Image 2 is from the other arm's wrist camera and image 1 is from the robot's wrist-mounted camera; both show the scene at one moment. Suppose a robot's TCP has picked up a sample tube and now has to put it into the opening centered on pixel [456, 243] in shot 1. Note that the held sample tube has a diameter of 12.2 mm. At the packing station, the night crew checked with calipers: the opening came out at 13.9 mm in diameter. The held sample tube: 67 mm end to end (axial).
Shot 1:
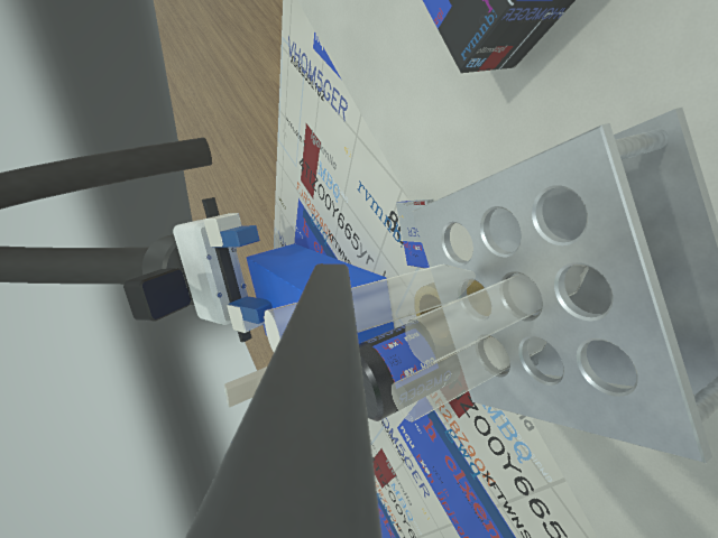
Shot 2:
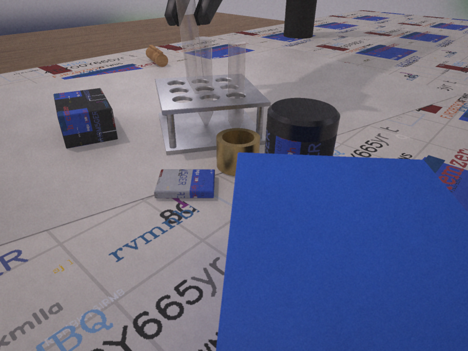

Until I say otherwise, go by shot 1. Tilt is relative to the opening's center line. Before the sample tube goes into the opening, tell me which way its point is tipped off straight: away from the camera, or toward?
Away
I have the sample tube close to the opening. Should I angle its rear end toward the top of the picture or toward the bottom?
Bottom
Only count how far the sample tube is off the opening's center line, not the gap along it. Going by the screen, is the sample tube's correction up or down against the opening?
The correction is up on the screen.
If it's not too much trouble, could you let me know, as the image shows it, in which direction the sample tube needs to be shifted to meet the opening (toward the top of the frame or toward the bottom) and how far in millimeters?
Toward the top of the frame, 11.6 mm
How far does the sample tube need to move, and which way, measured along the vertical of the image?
11.6 mm toward the top
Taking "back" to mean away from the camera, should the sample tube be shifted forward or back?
back
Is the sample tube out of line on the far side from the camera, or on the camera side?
On the camera side, 3.7 mm.
